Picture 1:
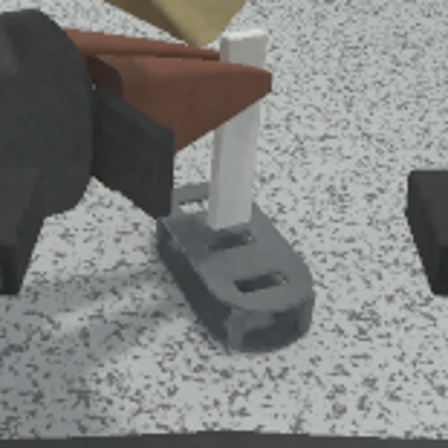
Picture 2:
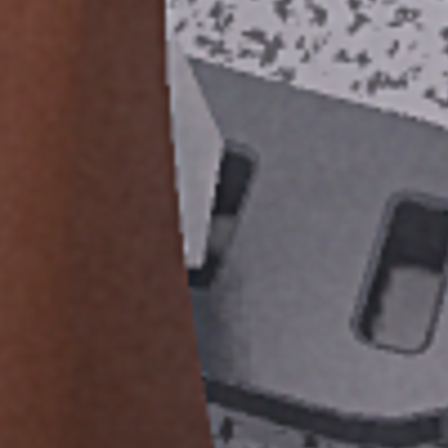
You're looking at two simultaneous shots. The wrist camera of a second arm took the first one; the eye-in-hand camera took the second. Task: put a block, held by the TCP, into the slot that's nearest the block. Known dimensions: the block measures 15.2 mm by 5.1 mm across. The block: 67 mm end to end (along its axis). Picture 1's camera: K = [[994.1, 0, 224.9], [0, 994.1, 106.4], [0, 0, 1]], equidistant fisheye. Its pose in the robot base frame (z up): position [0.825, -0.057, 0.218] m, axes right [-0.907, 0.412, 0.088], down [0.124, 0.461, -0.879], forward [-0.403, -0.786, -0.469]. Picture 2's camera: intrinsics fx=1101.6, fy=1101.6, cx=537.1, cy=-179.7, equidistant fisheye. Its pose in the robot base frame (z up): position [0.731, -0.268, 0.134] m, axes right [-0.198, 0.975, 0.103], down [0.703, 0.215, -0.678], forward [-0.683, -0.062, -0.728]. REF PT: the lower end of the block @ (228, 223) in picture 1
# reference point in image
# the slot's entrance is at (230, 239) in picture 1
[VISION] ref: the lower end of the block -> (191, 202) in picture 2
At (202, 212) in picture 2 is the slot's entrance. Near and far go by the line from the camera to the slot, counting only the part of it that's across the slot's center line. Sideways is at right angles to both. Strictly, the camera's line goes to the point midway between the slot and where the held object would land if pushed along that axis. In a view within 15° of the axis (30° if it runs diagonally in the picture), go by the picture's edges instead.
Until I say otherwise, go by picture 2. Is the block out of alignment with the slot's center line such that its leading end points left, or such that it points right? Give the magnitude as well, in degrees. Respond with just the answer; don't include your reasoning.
right, 3.5°
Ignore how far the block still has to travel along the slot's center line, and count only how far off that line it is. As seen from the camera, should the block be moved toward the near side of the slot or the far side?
far
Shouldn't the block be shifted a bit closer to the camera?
No
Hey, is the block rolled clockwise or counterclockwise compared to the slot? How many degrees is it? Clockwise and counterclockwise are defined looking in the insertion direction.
counterclockwise, 11.3°
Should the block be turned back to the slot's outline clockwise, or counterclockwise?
clockwise
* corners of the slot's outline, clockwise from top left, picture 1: (203, 238), (248, 229), (257, 241), (212, 250)
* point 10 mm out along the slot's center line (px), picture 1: (233, 215)
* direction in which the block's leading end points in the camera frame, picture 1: [-0.07, 0.93, 0.36]
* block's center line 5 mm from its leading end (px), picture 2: (178, 180)
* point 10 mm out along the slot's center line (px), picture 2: (187, 175)
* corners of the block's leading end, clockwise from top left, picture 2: (185, 144), (219, 146), (198, 264), (162, 260)
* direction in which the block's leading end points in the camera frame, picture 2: [0.00, 0.72, 0.69]
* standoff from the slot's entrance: 8 mm
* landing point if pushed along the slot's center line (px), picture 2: (202, 229)
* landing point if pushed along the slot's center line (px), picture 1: (226, 241)
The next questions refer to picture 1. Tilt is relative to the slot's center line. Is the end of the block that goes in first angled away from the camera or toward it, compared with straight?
toward
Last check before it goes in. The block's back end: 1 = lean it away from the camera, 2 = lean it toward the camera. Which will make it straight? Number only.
2
